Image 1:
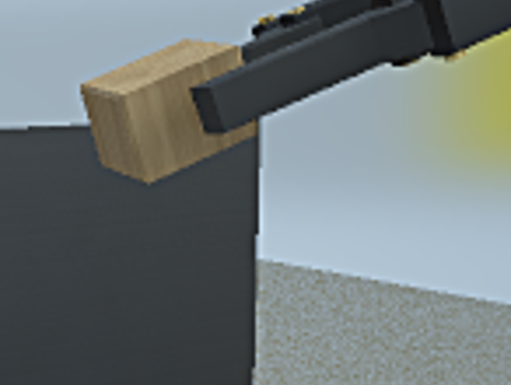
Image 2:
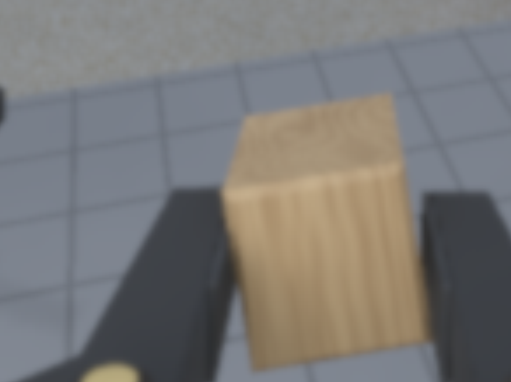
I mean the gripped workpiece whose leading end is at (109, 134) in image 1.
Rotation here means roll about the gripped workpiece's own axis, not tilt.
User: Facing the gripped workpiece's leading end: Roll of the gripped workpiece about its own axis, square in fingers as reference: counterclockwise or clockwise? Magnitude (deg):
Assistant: 10 deg clockwise
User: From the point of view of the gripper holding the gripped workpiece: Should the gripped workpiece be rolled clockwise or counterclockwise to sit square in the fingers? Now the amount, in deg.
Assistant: 10 deg clockwise
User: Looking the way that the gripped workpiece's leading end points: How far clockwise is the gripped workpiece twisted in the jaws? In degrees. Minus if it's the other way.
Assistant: -10
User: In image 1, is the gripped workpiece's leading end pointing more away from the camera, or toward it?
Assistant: Toward
